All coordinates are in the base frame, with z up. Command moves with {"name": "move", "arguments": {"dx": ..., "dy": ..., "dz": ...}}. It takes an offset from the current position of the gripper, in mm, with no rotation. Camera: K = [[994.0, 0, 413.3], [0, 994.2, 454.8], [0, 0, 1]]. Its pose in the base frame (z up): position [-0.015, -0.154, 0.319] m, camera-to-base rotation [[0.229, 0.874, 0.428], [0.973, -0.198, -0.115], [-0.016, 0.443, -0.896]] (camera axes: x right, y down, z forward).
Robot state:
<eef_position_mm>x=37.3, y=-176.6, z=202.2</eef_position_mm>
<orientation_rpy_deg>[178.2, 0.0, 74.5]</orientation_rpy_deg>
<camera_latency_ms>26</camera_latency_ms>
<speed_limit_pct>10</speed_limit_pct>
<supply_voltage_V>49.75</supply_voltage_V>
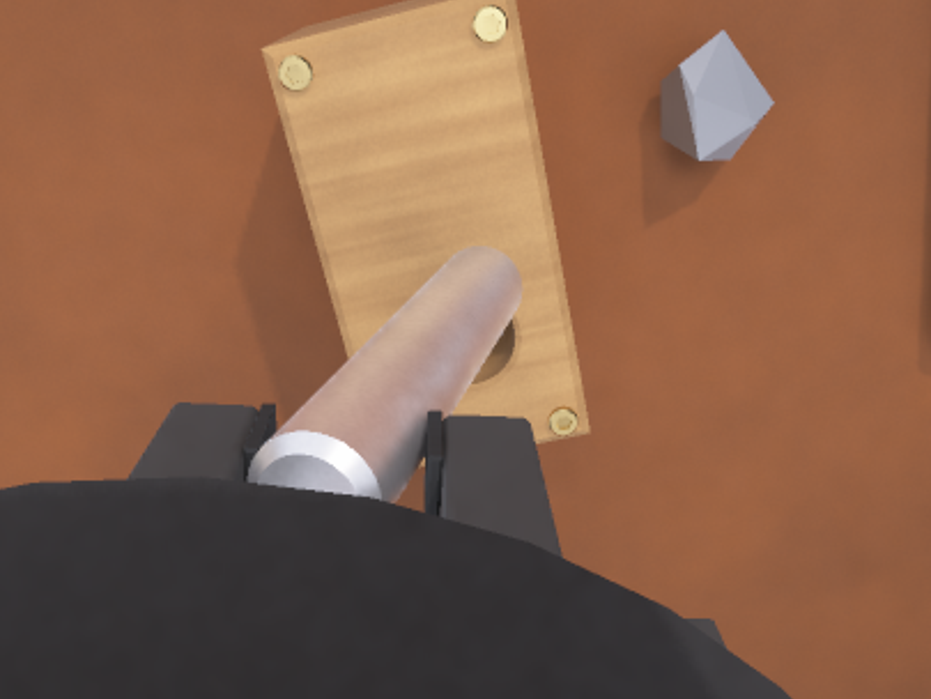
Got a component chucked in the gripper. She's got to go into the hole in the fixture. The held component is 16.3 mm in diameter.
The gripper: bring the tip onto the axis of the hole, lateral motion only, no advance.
{"name": "move", "arguments": {"dx": 14.7, "dy": -5.8, "dz": 0.0}}
